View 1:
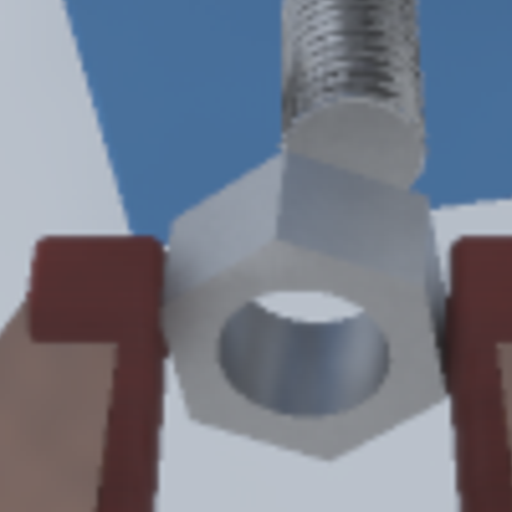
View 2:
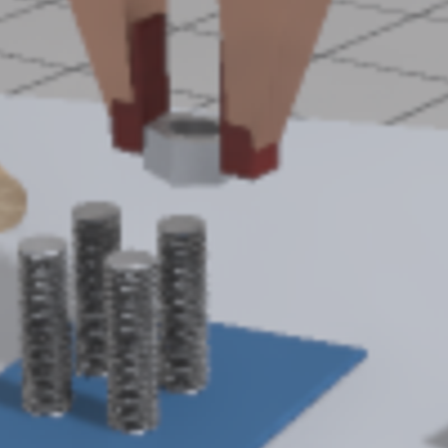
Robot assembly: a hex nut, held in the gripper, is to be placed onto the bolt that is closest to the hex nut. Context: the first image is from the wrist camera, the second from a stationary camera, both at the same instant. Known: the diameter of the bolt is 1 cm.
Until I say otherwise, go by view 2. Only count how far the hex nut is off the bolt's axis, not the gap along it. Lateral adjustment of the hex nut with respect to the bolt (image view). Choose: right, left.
Left
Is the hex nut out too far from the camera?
No
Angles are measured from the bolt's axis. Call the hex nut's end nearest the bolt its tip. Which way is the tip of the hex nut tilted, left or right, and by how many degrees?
Left, 3.6 degrees
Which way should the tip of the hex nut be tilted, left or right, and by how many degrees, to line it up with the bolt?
Right, 3.6 degrees
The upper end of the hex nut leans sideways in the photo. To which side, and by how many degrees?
Right, 3.6°
